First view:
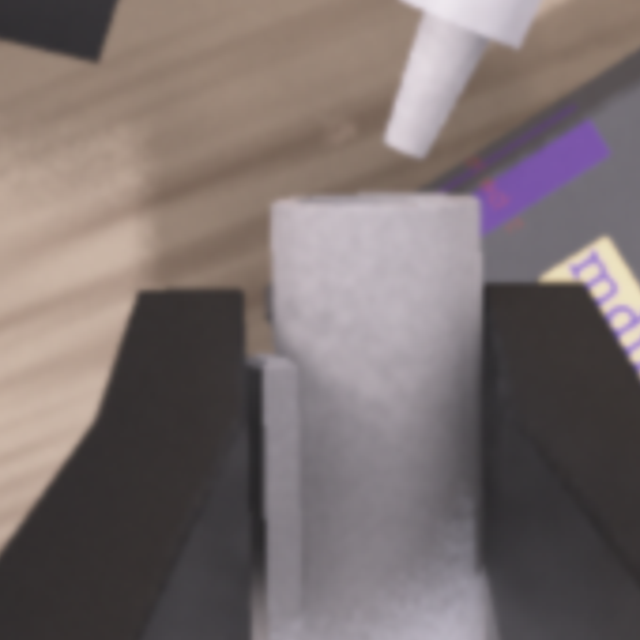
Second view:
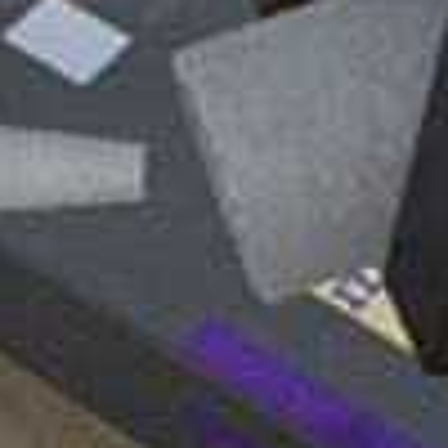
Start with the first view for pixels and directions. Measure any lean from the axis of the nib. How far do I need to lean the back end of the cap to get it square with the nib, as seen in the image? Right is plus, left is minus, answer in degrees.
-24.0°
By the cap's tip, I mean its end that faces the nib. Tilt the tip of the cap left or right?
Right
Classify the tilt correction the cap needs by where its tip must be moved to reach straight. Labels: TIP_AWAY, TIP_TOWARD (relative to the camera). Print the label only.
TIP_TOWARD
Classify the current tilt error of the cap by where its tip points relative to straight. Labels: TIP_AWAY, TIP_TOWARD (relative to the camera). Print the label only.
TIP_AWAY
